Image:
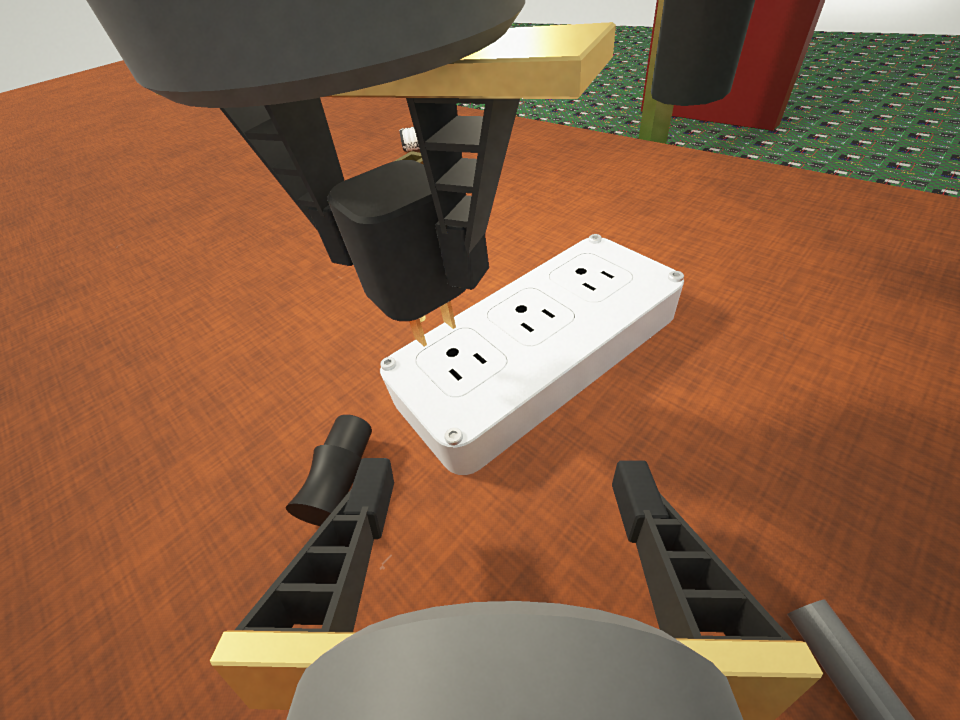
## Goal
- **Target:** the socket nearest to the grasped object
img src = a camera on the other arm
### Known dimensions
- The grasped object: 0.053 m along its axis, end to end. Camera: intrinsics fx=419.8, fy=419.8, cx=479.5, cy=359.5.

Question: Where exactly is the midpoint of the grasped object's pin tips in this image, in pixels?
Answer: x=428, y=326

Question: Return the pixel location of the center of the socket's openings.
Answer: x=460, y=359

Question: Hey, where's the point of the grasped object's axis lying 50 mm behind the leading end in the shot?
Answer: x=391, y=197

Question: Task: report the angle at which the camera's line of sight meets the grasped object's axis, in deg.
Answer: 49°

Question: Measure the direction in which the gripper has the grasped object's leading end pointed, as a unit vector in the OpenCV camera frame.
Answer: [0.12, 0.68, 0.73]

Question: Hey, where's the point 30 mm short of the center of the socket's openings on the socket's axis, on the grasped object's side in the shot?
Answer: x=448, y=304

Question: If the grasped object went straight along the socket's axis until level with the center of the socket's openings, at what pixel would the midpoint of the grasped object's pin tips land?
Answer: x=441, y=371

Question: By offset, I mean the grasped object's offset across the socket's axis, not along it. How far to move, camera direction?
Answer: 3.6 mm away from the camera.

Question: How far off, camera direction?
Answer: 3.6 mm too close to the camera.

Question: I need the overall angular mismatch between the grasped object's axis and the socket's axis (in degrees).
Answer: 0°

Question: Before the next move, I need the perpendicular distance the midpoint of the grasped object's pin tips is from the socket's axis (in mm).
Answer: 9.8 mm
